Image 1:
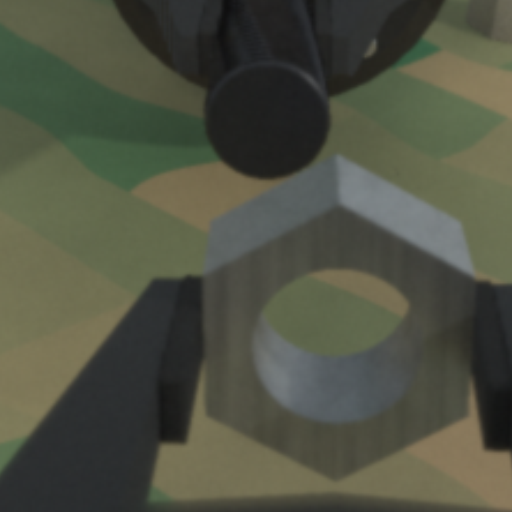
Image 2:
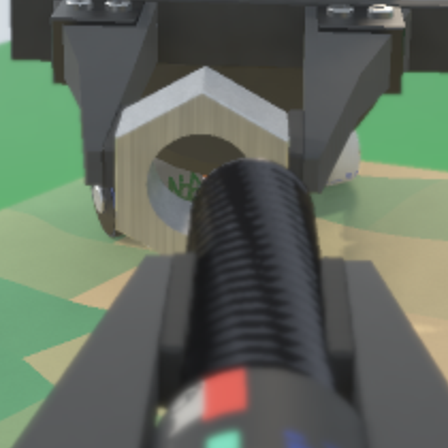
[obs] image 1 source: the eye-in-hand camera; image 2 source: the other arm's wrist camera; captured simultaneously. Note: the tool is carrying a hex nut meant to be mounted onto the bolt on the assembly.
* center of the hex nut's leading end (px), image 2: x=201, y=186
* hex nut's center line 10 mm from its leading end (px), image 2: x=203, y=163
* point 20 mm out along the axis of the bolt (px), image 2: x=249, y=159
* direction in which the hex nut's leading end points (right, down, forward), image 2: [-0.03, 0.28, -0.96]
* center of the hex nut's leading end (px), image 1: x=334, y=285
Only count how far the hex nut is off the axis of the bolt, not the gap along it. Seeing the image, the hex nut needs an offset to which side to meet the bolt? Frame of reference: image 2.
The right
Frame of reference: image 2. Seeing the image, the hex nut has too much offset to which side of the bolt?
The left
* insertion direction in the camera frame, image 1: [-0.02, -0.29, 0.96]
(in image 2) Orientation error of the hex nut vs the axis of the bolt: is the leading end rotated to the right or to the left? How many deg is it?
left, 1°
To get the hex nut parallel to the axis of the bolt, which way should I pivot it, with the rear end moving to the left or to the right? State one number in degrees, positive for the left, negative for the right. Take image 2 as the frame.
+1
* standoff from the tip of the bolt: 30 mm
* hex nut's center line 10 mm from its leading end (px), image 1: x=336, y=330
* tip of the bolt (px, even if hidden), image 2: x=251, y=213
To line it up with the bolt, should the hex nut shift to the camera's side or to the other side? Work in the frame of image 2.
the camera's side
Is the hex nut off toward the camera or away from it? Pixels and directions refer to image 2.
away
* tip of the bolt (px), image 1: x=267, y=122
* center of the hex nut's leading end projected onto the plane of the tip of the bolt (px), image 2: x=195, y=271
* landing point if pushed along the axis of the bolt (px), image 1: x=323, y=184
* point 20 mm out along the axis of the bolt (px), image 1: x=267, y=179
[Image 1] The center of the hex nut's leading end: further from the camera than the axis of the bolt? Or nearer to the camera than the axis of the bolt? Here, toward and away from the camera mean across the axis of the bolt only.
further
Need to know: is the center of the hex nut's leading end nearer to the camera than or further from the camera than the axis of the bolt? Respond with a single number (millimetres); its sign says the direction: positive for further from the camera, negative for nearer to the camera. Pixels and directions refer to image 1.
+8
